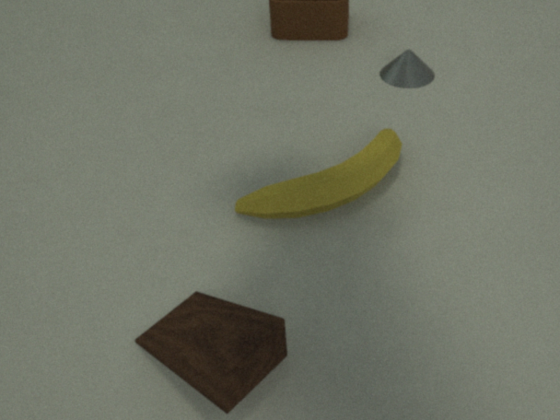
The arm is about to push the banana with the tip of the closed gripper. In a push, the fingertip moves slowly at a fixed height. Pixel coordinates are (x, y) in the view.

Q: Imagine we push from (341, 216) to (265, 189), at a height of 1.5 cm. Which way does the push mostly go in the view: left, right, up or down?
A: left

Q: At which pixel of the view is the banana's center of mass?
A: (340, 177)

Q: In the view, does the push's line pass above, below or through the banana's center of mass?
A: Below it

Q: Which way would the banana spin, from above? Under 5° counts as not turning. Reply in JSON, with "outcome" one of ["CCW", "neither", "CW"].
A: {"outcome": "CW"}
